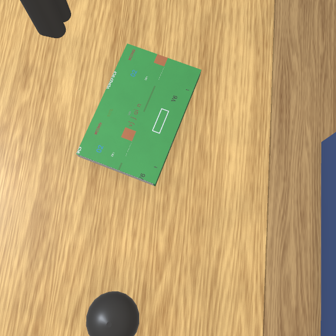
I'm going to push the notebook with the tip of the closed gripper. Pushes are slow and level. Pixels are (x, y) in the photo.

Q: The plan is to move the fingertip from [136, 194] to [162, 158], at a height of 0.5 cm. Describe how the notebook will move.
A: It slides, and turns counterclockwise by about 20° (seen from above).
